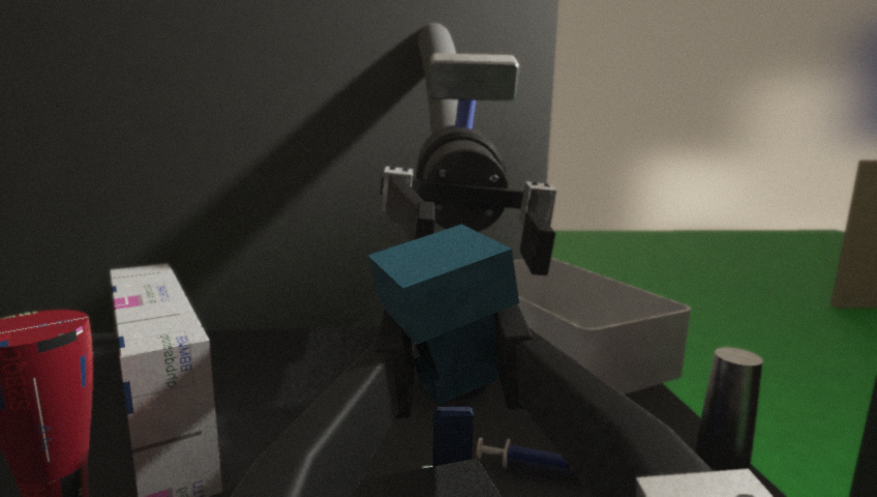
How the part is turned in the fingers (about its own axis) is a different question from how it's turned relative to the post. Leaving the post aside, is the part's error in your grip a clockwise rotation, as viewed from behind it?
No

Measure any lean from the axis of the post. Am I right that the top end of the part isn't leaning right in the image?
Yes

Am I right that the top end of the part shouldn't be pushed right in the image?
No

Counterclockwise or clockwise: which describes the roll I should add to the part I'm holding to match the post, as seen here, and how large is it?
Clockwise, 23°.

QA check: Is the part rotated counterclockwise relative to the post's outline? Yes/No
Yes

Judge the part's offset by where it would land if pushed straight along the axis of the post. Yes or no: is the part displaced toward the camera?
No

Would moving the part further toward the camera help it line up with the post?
Yes

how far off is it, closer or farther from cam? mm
farther, 1.3 mm

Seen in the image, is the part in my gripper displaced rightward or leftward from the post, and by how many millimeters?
Rightward, 2.4 mm

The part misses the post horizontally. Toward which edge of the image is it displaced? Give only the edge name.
right

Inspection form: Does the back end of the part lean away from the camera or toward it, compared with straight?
The back end leans 9° toward the camera.

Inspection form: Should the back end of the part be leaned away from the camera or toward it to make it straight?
The back end should be leaned 9° away from the camera.

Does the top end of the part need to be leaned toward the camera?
No
